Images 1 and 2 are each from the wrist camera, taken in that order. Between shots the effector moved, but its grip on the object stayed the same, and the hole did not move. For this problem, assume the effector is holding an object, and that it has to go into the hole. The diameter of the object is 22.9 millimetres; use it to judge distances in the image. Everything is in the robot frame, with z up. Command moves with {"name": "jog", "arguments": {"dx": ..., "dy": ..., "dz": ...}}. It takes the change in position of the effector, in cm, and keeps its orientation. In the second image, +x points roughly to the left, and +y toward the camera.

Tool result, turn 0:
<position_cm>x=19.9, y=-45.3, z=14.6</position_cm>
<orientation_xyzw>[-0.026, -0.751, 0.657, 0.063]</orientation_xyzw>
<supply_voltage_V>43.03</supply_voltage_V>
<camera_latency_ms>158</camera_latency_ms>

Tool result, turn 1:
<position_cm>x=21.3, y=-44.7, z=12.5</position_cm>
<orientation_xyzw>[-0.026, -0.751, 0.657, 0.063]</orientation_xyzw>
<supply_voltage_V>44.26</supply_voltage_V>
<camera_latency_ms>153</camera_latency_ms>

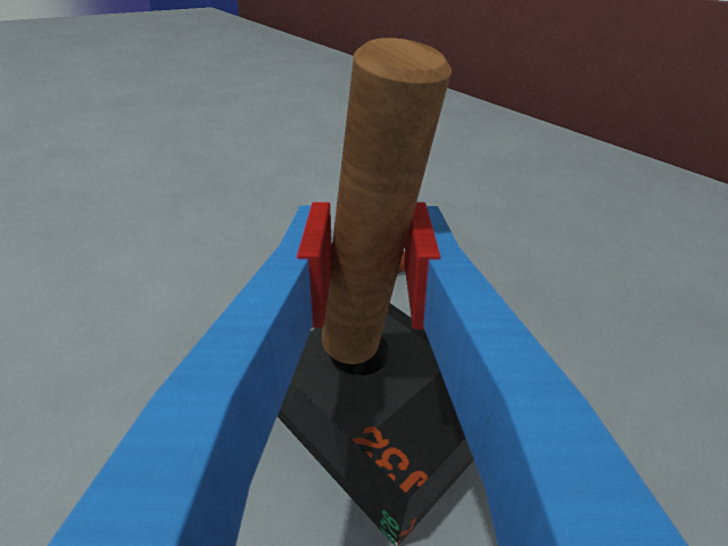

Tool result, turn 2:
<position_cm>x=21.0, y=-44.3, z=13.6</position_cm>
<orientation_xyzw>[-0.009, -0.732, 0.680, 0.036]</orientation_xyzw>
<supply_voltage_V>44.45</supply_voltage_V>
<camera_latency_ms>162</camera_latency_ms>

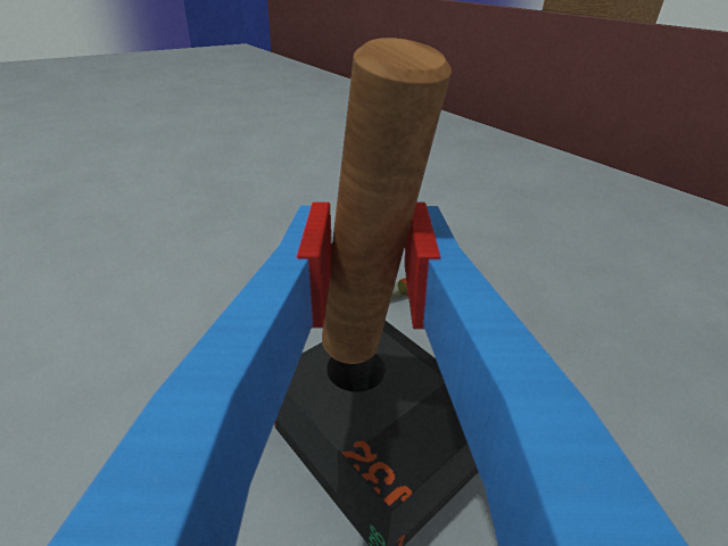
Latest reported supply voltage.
44.45 V
